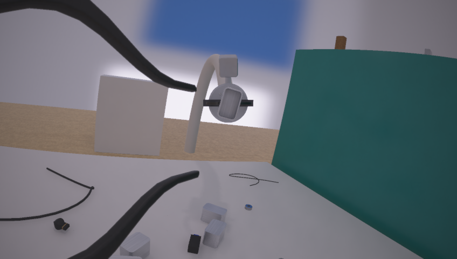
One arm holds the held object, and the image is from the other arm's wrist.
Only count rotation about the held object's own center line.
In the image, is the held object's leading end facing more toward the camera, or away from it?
Toward
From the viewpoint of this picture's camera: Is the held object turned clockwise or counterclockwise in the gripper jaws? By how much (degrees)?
Clockwise, 16°
